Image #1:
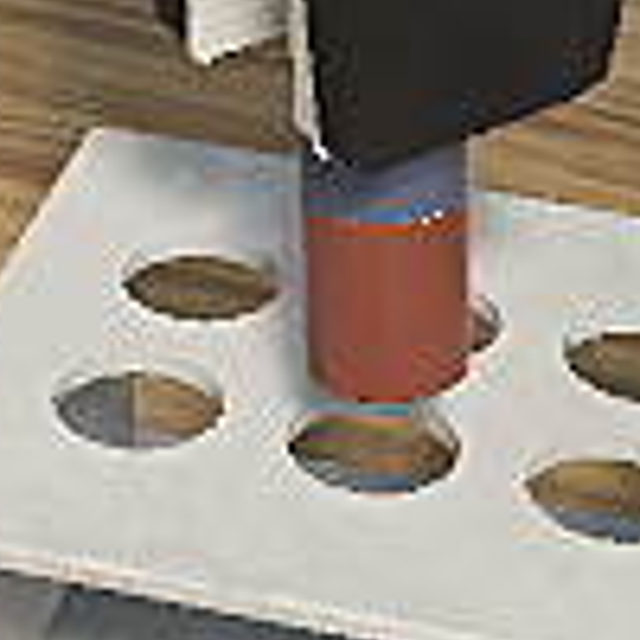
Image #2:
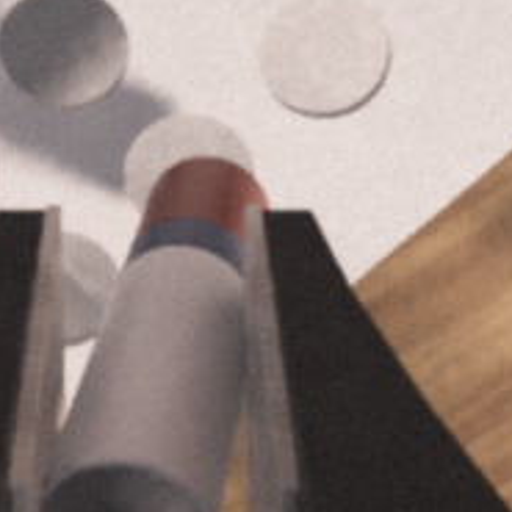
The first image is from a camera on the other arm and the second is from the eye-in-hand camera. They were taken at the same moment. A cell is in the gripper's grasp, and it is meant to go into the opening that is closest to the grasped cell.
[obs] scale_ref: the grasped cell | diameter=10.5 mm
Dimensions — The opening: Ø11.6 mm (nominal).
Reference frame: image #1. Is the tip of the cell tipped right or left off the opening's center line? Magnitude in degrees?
right, 6°

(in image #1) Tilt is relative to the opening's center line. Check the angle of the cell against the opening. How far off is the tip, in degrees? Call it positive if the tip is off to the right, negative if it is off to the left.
+6°

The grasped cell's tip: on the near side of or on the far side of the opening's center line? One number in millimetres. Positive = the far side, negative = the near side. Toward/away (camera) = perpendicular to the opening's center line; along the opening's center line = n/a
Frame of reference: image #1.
-1.5

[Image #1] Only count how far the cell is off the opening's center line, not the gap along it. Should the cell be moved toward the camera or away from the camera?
away from the camera

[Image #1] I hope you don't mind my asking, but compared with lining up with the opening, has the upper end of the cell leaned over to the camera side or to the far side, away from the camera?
Far side
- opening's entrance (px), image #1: [373, 442]
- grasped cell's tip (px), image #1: [388, 369]
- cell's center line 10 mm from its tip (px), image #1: [384, 226]
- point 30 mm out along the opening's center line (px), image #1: [407, 36]
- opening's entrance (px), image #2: [189, 175]
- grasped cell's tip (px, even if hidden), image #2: [209, 212]
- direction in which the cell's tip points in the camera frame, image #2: [0.15, -0.23, 0.96]
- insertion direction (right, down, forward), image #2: [0.00, -0.22, 0.97]
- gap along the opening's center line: 6.9 mm
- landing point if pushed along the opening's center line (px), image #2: [206, 180]
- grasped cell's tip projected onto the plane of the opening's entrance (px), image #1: [380, 456]

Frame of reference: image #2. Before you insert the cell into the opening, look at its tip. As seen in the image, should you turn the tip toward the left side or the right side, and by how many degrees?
The left side, 9 degrees

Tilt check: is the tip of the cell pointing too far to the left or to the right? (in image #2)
right
